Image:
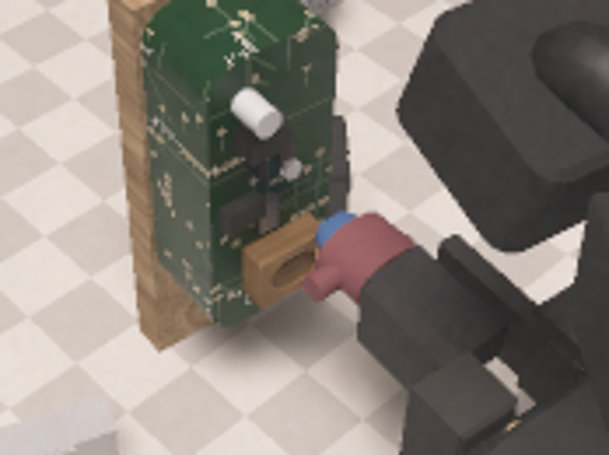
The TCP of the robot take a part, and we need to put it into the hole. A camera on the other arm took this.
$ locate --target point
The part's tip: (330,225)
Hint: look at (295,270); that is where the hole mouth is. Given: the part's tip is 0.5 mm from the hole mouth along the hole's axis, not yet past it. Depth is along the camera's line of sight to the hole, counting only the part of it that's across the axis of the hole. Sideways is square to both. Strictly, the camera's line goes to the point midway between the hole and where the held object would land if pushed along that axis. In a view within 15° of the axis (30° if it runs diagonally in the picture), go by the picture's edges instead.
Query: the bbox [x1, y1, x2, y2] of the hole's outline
[273, 250, 317, 289]
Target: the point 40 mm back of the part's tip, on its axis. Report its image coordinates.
(456,333)
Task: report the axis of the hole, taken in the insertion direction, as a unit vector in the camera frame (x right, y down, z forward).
[-0.62, -0.60, 0.51]
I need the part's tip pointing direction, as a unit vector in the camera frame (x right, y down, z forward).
[-0.67, -0.59, 0.45]
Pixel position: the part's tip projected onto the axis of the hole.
(296,271)
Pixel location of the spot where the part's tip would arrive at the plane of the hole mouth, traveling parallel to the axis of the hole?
(329,224)
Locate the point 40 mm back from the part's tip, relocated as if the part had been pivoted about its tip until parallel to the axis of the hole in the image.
(449,335)
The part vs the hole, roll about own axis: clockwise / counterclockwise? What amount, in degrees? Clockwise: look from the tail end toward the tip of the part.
Can't tell exactly from this view: probably between 26° clockwise and 6° counterclockwise. I'd look again from closer, or from another side.
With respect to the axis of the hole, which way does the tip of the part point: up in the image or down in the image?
down
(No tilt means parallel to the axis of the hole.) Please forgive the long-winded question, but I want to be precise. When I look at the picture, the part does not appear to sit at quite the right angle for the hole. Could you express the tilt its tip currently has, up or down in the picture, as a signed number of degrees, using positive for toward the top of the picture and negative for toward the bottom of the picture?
-2°
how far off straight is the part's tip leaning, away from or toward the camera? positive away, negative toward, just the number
-4°
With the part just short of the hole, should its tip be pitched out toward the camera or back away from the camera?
Back away from the camera
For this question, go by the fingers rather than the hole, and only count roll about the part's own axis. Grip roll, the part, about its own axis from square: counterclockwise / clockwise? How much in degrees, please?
Can't tell exactly from this view: probably between 21° clockwise and 11° counterclockwise. A closer look or another angle would help.
